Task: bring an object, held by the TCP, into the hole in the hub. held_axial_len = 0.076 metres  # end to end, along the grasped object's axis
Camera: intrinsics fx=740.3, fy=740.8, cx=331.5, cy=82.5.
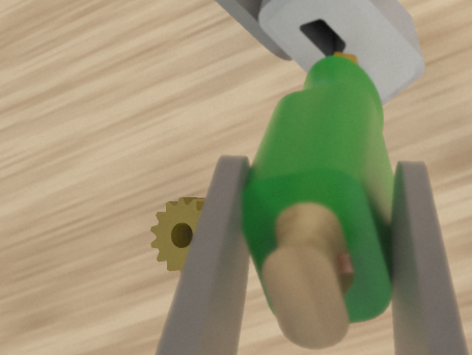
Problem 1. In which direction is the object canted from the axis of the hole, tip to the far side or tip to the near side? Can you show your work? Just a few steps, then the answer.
Tip at (350,72)
50 mm back along its center line: (327,190)
If it were straight, that would be at (359,218)
The difference has a component of 26.9 px to the near side
At about 5.24 px/mm, that's 26.9 / 5.24 = 5.1 mm
Its tail end leans asin(5.1 / 50) = 6° that way, so its tip points to the far side
=> Far side
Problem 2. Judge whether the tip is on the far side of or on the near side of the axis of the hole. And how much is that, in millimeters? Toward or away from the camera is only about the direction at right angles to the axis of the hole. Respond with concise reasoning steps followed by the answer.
Tip at (350,72), hole at (325,38)
Gap along the axis ≈ 3.7 mm
Pushed straight in, it lands at (350,65)
Its miss has a component of 27.0 px to the far side
Scale that way ≈ 4.15 px/mm
Offset = 27.0 / 4.15 = 6.5 mm
=> Far side, 6.5 mm
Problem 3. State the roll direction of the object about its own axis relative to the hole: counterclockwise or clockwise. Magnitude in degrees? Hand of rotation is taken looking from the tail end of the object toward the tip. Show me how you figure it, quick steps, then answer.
Across its tip, its midline runs from (340,74) to (360,70)
Matched to the hole, that would run from (342,78) to (358,66)
So it's rolled about 26° clockwise
=> Clockwise, 26°
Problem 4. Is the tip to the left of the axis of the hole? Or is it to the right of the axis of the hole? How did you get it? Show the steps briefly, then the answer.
Tip at (350,72), hole at (325,38)
Gap along the axis ≈ 3.7 mm
Pushed straight in, it lands at (350,65)
Its miss has a component of 24.1 px right
Scale that way ≈ 4.59 px/mm
Offset = 24.1 / 4.59 = 5.3 mm
=> Right
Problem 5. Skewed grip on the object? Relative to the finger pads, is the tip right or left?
Right
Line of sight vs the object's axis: 22°
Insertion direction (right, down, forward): [0.00, -0.47, 0.88]
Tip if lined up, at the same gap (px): (325,46)
